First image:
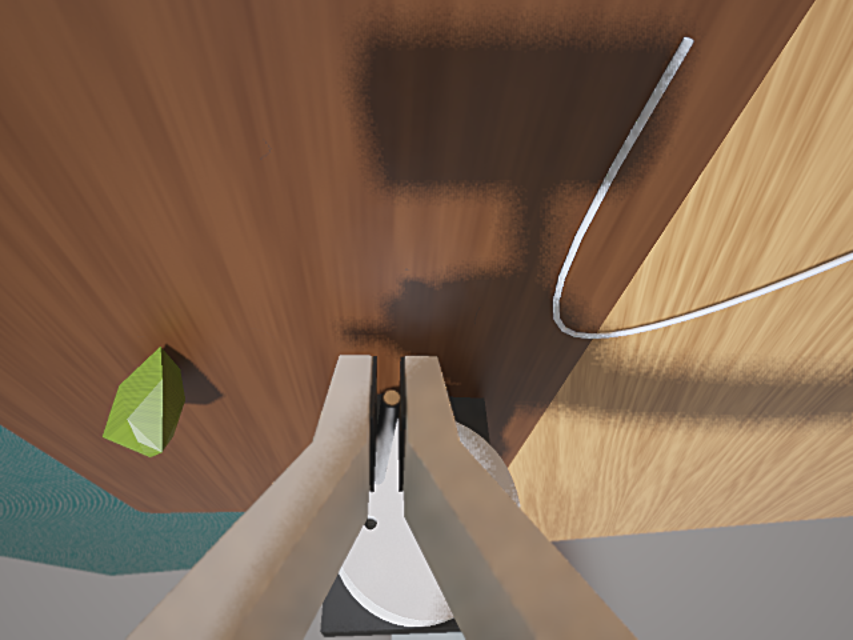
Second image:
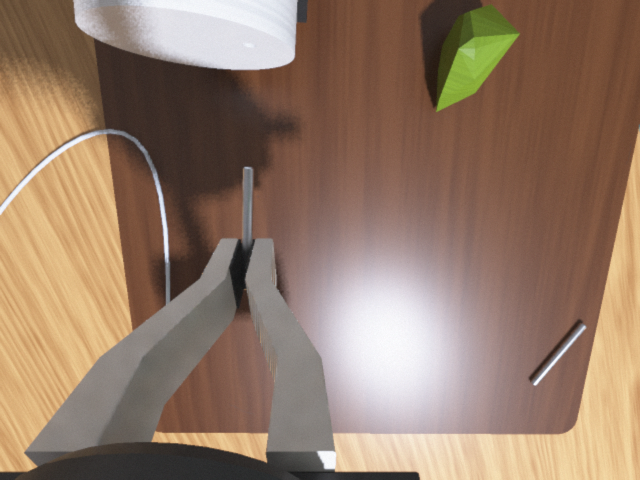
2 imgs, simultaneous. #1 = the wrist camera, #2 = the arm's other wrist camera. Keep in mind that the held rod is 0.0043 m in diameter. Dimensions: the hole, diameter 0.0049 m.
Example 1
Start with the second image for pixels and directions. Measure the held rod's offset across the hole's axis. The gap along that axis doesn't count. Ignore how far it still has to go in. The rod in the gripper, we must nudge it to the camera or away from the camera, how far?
To the camera, 2.4 mm.
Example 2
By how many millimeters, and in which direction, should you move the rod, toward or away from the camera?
2.4 mm toward the camera
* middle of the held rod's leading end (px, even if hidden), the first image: [377, 477]
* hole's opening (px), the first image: [370, 522]
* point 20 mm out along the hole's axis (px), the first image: [373, 507]
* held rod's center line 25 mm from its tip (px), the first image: [383, 445]
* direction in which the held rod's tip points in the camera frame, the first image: [-0.15, 0.61, 0.78]
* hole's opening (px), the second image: [249, 45]
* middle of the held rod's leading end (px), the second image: [248, 167]
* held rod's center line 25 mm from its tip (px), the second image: [247, 229]
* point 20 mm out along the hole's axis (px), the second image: [248, 104]
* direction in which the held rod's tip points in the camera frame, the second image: [0.07, -0.97, -0.24]
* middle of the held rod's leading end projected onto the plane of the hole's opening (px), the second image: [251, 47]
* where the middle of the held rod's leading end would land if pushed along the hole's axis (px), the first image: [370, 515]
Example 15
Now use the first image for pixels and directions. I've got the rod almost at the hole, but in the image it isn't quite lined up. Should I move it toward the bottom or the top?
bottom
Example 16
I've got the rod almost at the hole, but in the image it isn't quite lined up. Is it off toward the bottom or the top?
top
